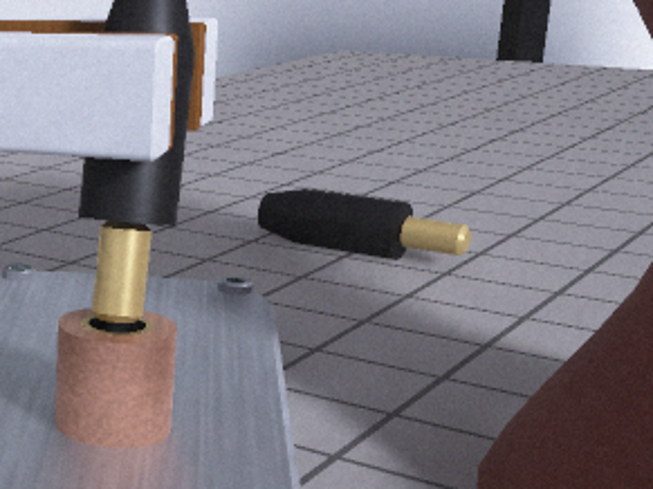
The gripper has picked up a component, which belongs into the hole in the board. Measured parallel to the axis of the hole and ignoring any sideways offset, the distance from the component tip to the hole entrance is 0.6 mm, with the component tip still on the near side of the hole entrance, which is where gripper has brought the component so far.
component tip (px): (116, 320)
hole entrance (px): (117, 324)
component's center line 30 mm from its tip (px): (145, 46)
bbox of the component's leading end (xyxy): [98, 318, 133, 323]
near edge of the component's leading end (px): (116, 322)
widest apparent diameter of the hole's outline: 58 px
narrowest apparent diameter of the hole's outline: 17 px
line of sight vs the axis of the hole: 72.2 deg
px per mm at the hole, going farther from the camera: 2.8
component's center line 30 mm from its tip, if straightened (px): (129, 46)
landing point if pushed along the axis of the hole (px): (115, 325)

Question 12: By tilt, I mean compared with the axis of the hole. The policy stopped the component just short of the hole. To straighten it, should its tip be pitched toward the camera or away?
Its tip should be pitched away from the camera.

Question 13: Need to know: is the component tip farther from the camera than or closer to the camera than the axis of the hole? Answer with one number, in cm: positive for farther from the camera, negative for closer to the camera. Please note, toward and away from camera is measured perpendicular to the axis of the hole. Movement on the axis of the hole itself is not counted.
-0.06

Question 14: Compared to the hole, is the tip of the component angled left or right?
Left.

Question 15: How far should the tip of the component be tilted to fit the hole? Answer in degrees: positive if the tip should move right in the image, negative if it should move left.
+3.1°
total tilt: 12.7 deg
